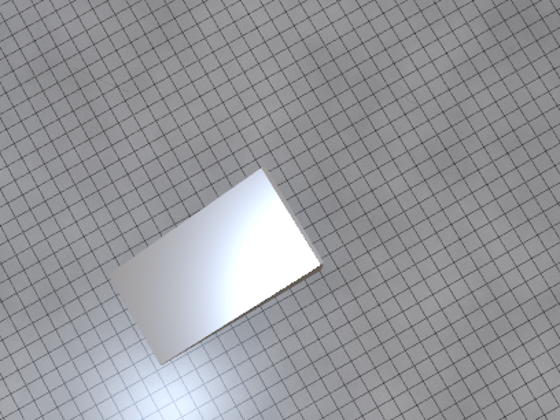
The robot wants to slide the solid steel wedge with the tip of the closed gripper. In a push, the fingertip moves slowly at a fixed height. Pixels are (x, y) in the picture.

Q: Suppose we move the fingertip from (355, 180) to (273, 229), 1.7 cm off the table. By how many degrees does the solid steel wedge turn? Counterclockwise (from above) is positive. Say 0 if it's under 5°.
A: 0
